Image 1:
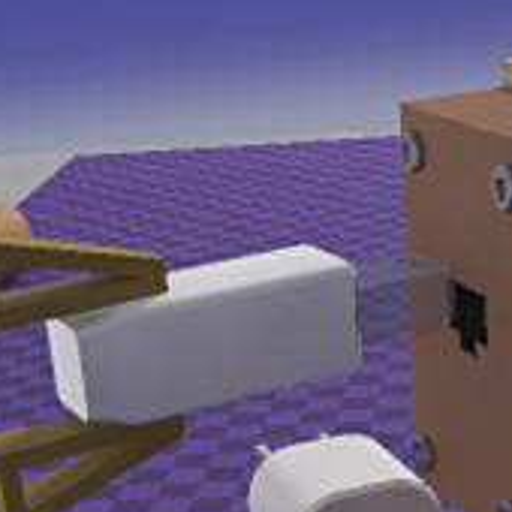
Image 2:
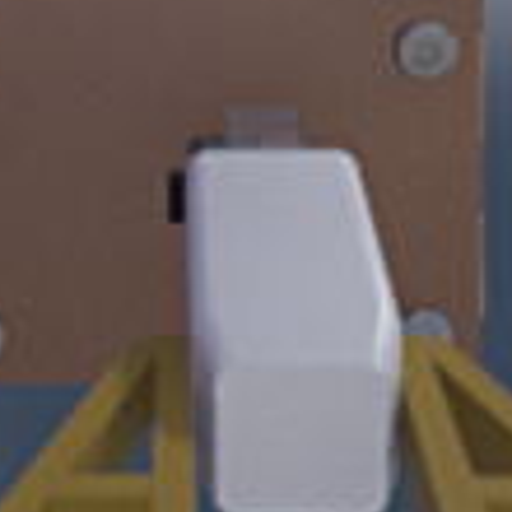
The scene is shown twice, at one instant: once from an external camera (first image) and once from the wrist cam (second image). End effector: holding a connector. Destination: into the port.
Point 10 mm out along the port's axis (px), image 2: (229, 225)
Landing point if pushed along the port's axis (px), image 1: (453, 280)
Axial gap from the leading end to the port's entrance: 3.1 mm
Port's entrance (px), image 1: (467, 311)
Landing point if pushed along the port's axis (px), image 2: (259, 156)
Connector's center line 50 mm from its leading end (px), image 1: (81, 363)
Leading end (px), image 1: (432, 284)
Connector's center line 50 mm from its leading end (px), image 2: (299, 428)
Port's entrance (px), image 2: (225, 196)

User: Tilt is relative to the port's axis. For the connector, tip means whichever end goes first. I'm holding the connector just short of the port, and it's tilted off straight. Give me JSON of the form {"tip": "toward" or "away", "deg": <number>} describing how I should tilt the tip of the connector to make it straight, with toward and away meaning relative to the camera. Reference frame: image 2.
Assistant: {"tip": "away", "deg": 6}

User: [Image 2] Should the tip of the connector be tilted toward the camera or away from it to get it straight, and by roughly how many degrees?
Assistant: Away from the camera, 6°

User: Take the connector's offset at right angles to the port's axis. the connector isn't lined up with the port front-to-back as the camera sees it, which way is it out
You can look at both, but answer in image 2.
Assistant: forward, toward the camera

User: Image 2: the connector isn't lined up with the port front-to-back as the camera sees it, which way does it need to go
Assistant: back, away from the camera
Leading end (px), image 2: (261, 164)
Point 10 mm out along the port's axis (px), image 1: (398, 325)
